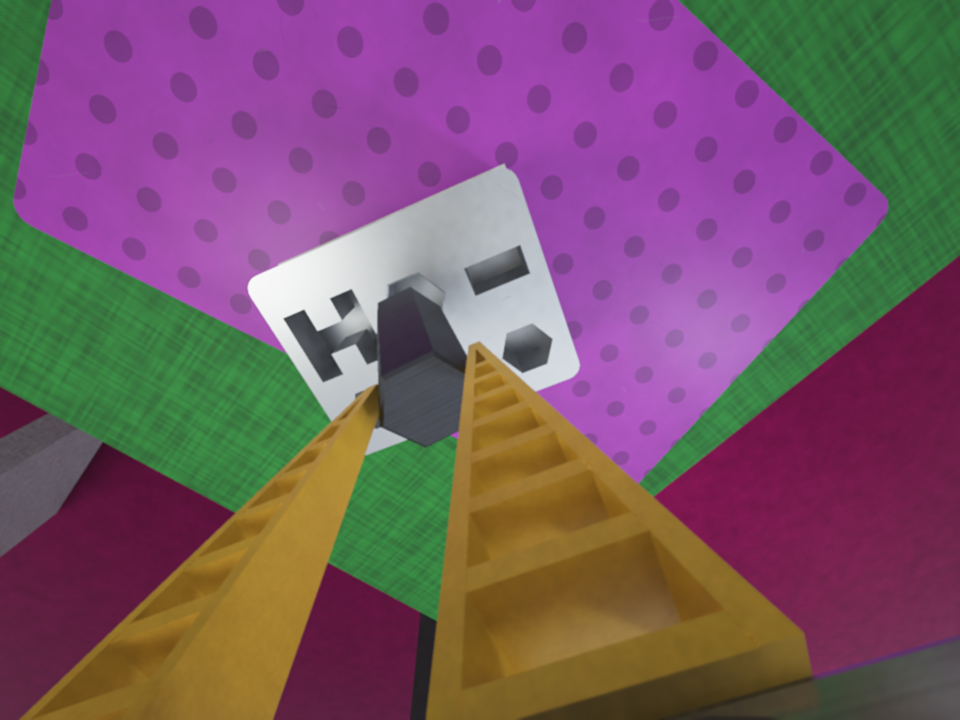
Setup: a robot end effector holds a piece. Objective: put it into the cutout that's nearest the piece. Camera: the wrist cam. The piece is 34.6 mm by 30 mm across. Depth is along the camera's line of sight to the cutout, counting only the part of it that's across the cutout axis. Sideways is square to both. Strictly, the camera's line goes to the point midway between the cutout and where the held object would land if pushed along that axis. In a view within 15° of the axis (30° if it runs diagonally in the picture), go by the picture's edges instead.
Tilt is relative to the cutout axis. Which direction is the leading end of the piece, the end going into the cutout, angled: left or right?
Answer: left
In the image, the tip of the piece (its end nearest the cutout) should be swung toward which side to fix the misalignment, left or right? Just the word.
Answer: right
